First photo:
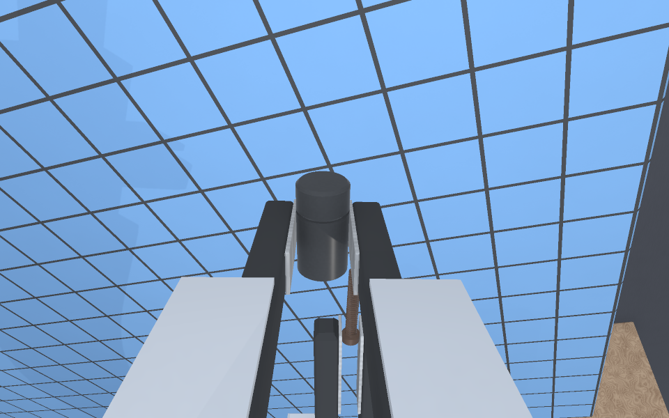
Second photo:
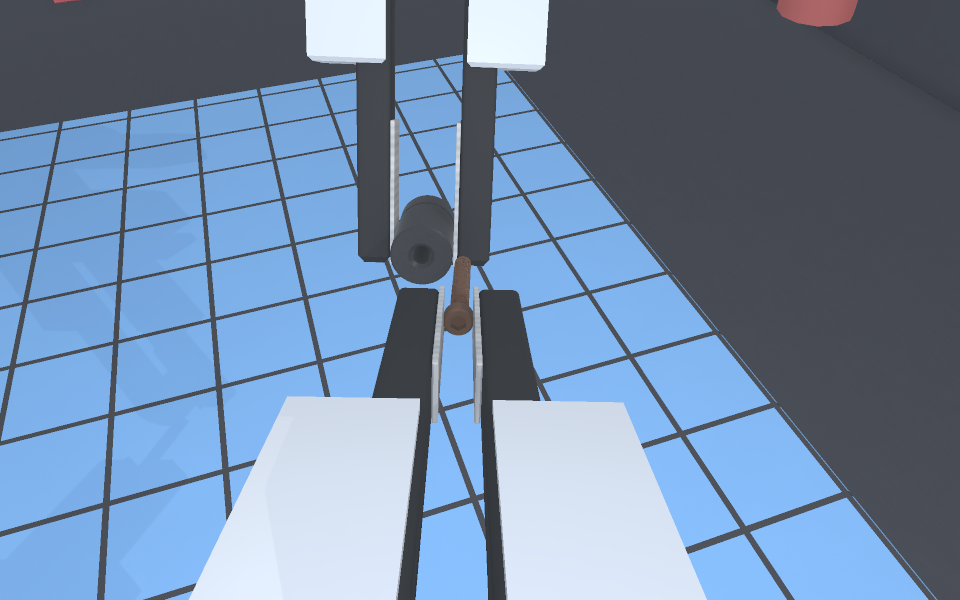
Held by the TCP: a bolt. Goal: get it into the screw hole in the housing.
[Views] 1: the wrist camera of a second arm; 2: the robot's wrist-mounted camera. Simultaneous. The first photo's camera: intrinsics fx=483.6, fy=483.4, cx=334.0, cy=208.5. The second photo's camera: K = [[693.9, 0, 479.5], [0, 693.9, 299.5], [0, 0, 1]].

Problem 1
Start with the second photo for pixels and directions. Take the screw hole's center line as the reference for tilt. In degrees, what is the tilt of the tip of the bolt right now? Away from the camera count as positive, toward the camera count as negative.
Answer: -3°

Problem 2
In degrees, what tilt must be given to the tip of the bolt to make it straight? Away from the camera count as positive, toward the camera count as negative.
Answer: +3°

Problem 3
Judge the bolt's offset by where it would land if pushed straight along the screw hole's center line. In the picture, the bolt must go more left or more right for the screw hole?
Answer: More left

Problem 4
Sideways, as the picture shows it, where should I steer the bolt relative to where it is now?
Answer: Further left

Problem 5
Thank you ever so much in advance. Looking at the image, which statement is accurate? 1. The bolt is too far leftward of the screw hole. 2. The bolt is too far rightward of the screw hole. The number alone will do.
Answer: 2
